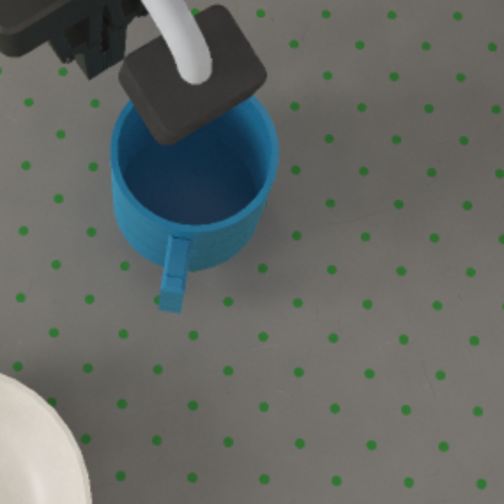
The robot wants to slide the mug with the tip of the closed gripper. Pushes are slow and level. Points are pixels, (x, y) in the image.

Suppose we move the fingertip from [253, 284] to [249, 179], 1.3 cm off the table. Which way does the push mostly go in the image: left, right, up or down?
up

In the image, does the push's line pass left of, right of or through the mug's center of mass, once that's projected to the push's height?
Right of it

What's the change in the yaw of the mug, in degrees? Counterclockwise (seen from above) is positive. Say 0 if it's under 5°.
35
